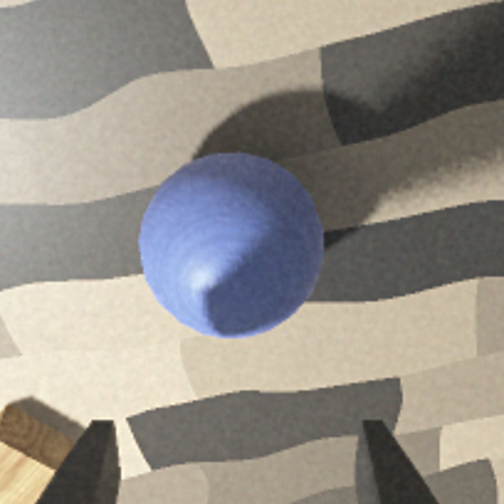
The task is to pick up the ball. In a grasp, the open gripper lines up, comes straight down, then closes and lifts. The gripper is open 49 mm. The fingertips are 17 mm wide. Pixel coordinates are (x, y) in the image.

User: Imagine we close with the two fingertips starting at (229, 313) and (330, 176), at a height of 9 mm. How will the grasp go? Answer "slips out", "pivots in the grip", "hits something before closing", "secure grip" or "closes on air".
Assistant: secure grip
